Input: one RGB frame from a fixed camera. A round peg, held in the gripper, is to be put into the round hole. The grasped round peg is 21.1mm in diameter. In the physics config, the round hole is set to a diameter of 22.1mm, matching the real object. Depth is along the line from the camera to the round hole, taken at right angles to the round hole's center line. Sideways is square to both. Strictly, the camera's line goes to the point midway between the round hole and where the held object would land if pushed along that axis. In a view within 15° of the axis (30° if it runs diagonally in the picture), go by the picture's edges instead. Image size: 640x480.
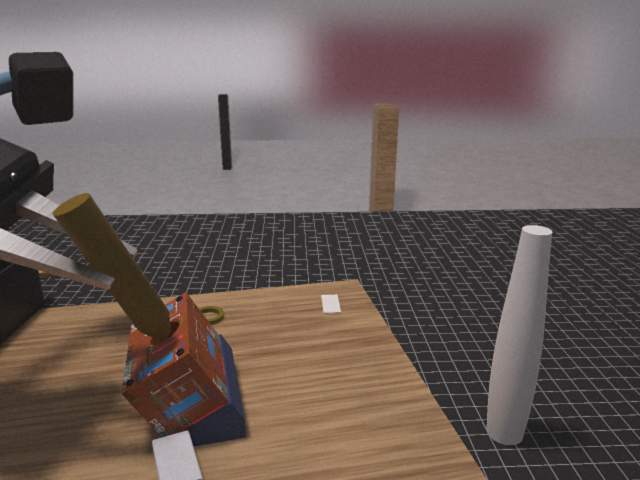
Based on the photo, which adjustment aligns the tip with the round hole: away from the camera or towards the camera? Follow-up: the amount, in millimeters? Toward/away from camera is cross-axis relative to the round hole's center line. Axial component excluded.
away, 18.7 mm
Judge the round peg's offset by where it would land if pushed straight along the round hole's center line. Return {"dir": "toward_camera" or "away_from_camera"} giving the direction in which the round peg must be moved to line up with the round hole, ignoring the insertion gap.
{"dir": "away_from_camera"}
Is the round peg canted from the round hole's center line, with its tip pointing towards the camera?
no
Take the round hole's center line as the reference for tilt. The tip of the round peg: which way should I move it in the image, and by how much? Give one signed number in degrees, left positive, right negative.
-3°
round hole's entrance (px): [163, 331]
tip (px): [163, 334]
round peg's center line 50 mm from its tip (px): [120, 273]
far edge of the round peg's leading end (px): [161, 331]
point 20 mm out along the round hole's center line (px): [145, 310]
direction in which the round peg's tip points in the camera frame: [0.35, 0.79, 0.50]
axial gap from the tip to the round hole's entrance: 7.0 mm
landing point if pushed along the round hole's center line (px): [170, 342]
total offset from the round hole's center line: 18.8 mm
